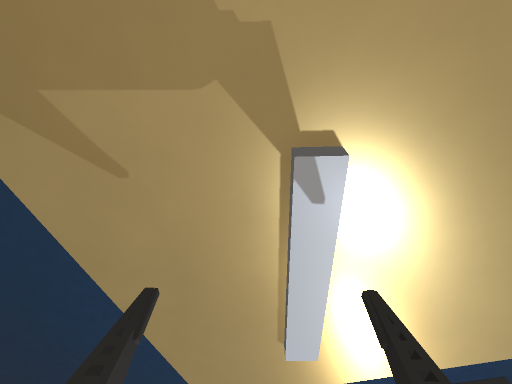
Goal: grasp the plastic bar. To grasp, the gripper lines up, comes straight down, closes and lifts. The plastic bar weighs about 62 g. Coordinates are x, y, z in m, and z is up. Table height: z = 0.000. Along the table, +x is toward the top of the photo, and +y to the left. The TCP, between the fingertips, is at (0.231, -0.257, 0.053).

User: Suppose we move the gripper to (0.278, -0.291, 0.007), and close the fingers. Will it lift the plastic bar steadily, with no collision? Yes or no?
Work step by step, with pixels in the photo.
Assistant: Open fingertips: (236, 160) and (415, 161)
Their height above the table: 0.007 m
Way in: clear.
The fingers overlap it by 0.007 m from their tips.
Width at the pads: 0.027 m
Once gripped, the pads press on it head-on.
Weight: about 62 g
Center of mass: (307, 277), 0.087 m horizontally from the middle of where it's gripped
The pads can hold that.
Answer: Yes
